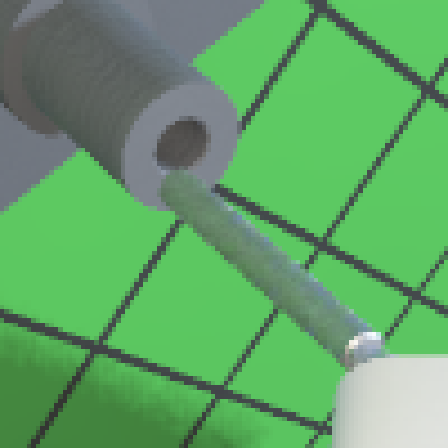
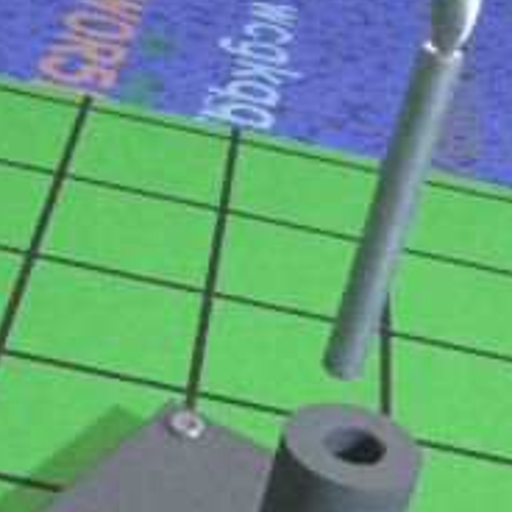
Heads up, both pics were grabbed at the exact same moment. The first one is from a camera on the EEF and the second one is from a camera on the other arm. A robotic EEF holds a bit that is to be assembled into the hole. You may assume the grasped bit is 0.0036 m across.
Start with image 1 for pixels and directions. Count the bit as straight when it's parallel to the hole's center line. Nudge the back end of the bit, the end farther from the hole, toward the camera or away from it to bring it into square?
Away from it
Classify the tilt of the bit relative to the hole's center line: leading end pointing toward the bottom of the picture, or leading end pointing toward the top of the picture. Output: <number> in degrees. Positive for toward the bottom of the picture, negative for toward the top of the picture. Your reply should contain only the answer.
1
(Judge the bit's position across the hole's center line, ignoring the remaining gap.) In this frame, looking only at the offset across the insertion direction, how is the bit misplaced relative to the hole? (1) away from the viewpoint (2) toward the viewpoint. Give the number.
2
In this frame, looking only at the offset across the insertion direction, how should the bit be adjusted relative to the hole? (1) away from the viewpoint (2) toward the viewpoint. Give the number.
1
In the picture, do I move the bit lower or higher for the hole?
Move it higher in the picture.
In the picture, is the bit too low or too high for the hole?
It's too low in the picture.
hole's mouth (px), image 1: (182,147)
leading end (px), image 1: (176,186)
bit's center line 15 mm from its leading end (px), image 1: (269,269)
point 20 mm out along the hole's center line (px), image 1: (319,268)
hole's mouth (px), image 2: (353,443)
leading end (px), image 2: (340,371)
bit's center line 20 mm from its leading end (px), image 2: (410,152)
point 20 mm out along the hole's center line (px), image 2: (416,240)
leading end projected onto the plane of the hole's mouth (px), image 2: (326,417)
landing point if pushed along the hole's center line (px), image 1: (144,158)
